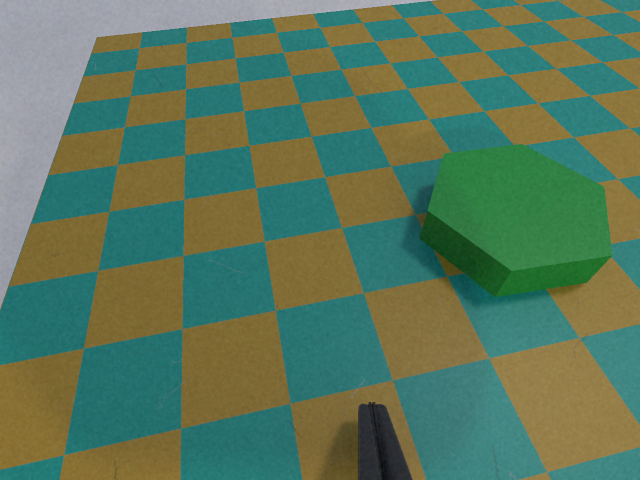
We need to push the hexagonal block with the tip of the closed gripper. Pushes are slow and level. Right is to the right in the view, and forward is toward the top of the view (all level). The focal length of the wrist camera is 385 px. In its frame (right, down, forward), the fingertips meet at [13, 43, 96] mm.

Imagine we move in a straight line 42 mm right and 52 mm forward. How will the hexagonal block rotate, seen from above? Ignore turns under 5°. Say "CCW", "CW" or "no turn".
no turn

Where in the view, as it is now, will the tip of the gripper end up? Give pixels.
[485, 246]

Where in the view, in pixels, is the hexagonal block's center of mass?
[509, 213]
